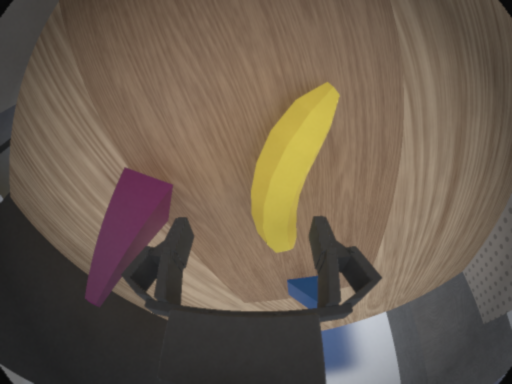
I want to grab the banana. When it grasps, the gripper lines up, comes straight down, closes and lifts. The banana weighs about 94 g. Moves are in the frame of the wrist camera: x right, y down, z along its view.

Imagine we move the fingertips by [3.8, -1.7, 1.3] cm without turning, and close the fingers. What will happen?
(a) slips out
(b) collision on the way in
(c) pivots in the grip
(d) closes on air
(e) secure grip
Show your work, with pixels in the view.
Open fingertips: [240, 204] and [347, 202]
Their height above the table: 0.8 cm
Way in: clear.
The fingers overlap it by 2.3 cm from their tips.
Width at the pads: 3.9 cm
Once gripped, the pads press on it head-on.
Weight: about 94 g
Center of mass: [284, 192], 2.0 cm horizontally from the middle of where it's gripped
The pads can hold that.
Answer: e
